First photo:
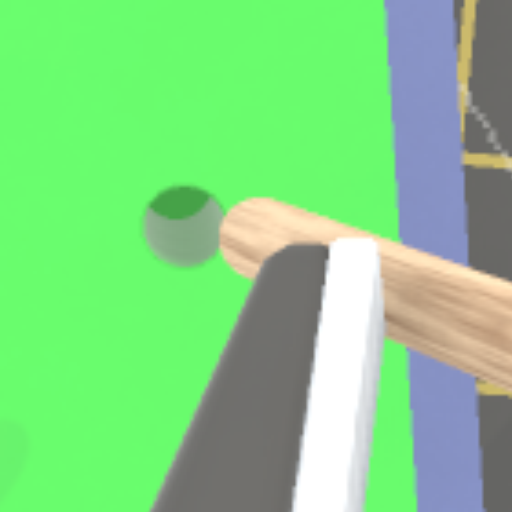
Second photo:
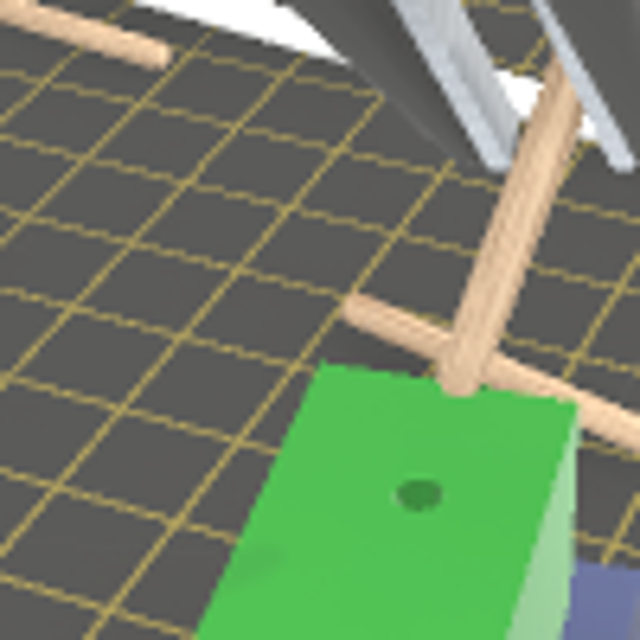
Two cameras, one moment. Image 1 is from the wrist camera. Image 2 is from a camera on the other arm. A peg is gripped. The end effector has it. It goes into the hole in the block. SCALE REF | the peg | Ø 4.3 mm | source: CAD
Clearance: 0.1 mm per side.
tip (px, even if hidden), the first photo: (248, 233)
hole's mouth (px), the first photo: (184, 227)
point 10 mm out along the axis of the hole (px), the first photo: (188, 250)
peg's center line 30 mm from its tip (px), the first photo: (460, 316)
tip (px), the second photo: (454, 390)
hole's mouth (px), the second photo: (418, 493)
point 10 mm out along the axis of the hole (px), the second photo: (418, 409)
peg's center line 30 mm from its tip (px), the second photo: (550, 133)
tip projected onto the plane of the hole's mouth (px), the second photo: (453, 492)
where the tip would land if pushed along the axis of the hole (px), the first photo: (238, 206)
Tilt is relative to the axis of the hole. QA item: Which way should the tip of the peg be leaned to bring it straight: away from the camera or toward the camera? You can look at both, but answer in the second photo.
The tip should be leaned 4.8° toward the camera.
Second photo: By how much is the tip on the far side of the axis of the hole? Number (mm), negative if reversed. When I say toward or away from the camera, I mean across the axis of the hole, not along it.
0.2
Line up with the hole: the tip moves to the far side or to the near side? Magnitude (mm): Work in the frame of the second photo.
near side, 0.2 mm
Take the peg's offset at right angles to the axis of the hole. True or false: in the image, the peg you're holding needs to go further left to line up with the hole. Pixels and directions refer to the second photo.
True
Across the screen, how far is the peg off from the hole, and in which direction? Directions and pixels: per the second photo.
3.2 mm to the right
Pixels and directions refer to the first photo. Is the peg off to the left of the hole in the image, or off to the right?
It's off to the right.
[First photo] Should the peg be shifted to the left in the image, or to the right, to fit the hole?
It should be shifted to the left.
